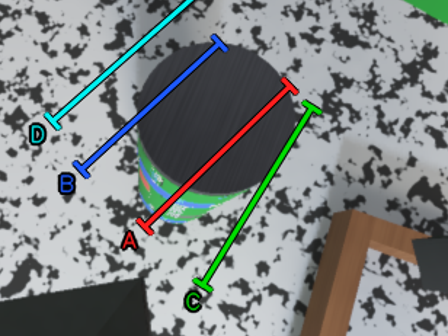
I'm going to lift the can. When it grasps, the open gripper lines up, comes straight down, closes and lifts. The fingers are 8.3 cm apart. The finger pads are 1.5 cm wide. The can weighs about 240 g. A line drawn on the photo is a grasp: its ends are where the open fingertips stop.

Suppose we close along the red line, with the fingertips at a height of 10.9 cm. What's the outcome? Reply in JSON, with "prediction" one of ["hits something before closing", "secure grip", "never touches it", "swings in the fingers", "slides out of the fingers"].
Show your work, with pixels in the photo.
Open fingertips: [144, 226] and [289, 86]
Way in: clear.
The fingers overlap it by 2.5 cm from their tips.
Width at the pads: 5.2 cm
Once gripped, the pads press on it about 5° from head-on.
Weight: about 240 g
Center of mass: [189, 162], 0.9 cm horizontally from the middle of where it's gripped
The pads can hold that.
Answer: {"prediction": "secure grip"}
